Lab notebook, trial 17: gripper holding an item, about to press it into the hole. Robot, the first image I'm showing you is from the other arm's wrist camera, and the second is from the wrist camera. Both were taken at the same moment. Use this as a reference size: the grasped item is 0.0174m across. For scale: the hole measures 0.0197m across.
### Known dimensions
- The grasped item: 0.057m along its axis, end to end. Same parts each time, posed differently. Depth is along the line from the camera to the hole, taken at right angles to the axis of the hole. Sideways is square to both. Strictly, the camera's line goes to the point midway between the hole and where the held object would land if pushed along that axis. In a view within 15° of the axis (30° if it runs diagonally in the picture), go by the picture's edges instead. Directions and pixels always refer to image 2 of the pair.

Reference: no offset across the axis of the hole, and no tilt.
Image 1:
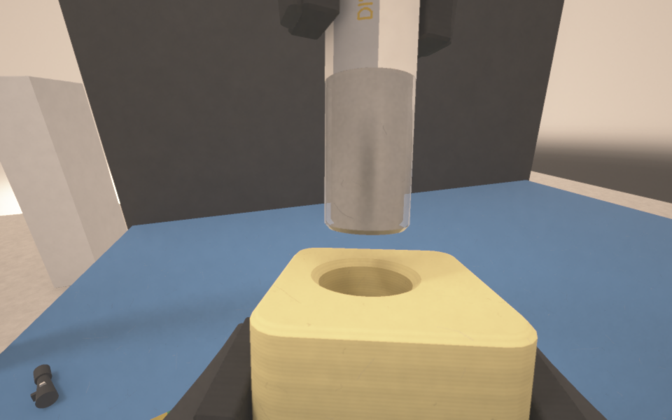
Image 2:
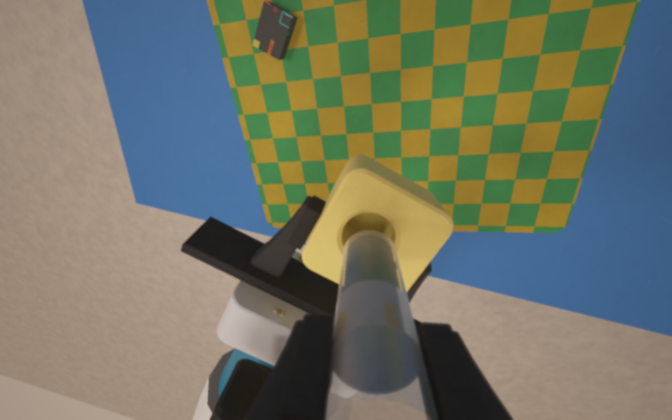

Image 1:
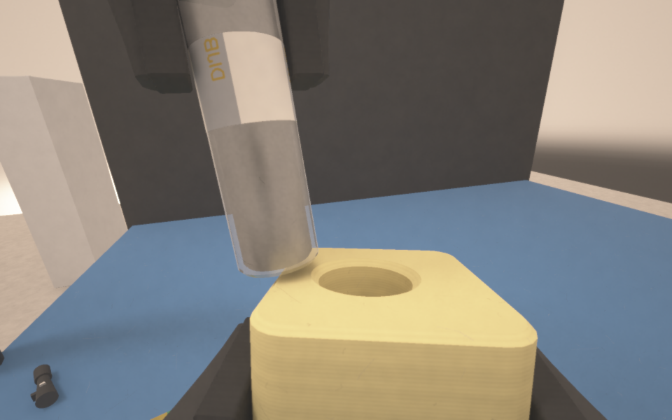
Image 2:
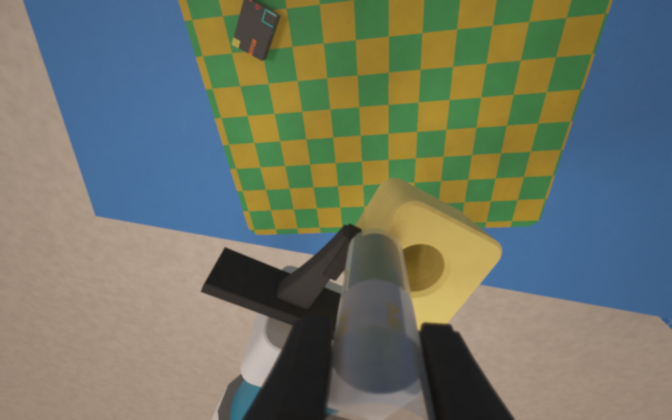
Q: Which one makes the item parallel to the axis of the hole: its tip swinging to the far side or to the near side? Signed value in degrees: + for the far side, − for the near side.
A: -4.6
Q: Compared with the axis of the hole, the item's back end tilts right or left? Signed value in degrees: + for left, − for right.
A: 8.9
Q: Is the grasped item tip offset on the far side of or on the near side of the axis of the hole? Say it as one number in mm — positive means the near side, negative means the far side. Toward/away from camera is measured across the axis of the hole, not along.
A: 15
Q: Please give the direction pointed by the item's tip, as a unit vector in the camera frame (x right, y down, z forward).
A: [0.12, -0.36, 0.92]
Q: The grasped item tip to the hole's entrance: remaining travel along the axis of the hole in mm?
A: 2 mm

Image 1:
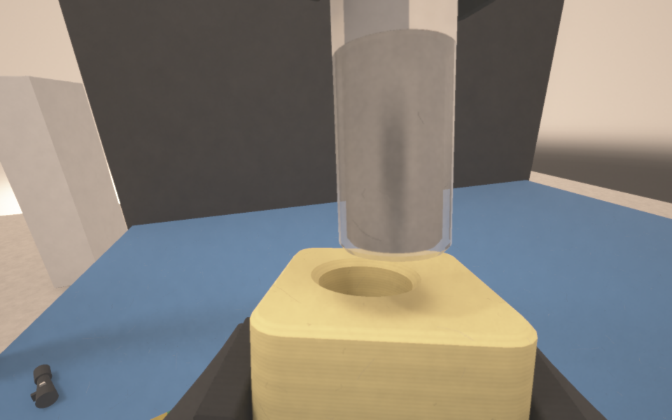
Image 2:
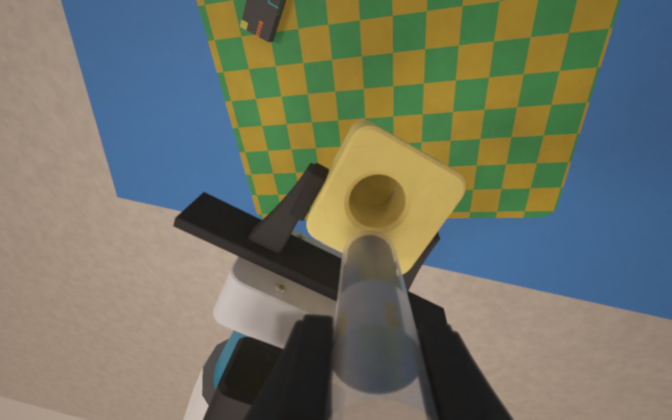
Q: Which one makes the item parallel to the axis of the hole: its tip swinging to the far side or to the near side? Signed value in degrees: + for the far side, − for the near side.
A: -0.9
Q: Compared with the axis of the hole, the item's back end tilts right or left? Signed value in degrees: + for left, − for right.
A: 2.7
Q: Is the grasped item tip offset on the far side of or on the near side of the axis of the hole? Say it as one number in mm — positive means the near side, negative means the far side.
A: -13
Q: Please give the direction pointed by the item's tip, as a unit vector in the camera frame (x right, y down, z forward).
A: [0.08, -0.35, 0.94]
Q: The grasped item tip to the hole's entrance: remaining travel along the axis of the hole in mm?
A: 10 mm

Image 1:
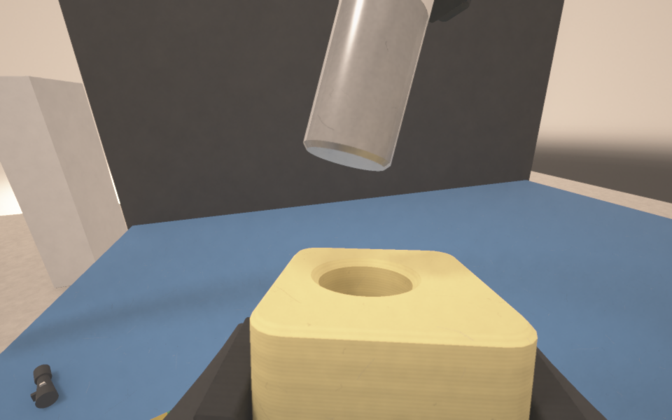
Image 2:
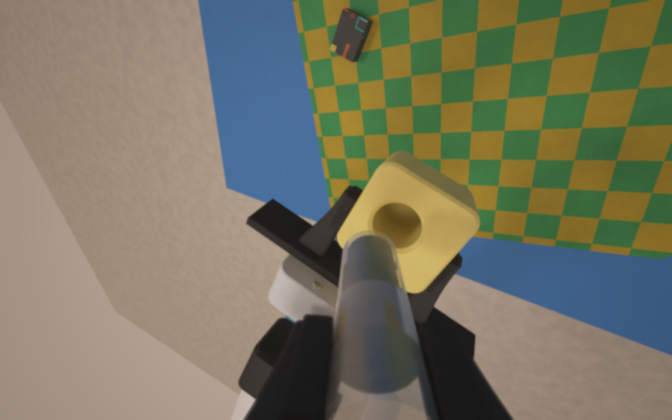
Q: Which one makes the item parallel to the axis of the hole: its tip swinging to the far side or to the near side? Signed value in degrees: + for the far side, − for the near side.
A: -5.0
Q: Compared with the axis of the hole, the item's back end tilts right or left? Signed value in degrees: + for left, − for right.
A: -14.4
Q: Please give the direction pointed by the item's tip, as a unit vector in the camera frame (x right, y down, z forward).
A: [0.08, -0.35, 0.94]
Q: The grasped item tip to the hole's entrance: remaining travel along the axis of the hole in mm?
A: 24 mm

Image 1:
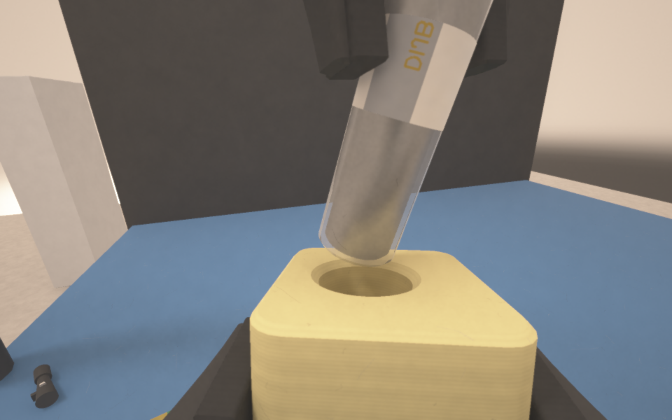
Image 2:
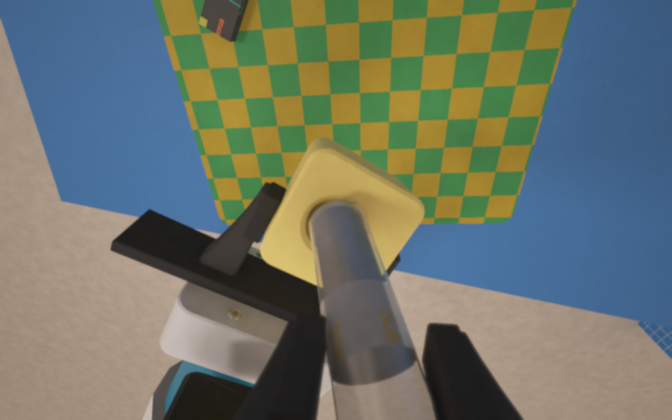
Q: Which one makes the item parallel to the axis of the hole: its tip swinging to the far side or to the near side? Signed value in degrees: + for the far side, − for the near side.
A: 20.1
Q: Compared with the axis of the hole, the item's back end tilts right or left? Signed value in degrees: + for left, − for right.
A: -3.1
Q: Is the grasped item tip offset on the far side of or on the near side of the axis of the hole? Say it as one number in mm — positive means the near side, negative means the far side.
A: 5
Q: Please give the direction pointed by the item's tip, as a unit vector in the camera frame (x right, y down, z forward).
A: [-0.17, -0.64, 0.75]
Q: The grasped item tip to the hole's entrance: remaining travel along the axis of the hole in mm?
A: 5 mm
